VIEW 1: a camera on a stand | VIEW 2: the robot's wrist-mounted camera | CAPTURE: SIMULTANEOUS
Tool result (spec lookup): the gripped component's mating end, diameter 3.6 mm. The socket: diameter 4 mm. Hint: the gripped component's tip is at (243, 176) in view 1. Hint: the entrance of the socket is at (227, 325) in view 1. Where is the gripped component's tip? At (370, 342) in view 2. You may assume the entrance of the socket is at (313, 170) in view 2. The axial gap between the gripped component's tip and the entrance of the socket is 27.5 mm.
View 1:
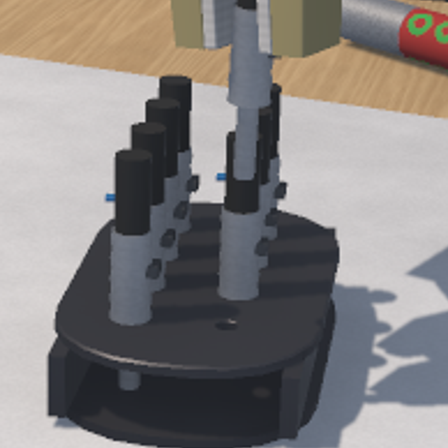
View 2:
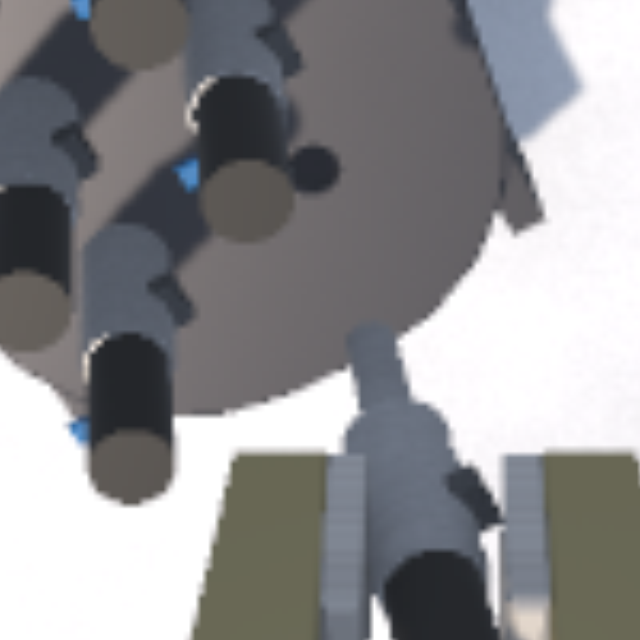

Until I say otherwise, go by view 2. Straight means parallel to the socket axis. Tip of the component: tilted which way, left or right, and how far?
2° to the left
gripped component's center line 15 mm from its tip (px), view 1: (249, 90)
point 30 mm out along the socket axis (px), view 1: (233, 160)
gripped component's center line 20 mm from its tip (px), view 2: (411, 503)
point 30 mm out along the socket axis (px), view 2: (347, 367)
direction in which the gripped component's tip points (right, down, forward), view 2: [-0.15, -0.52, 0.84]
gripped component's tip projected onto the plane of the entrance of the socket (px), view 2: (336, 165)
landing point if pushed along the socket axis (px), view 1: (237, 327)
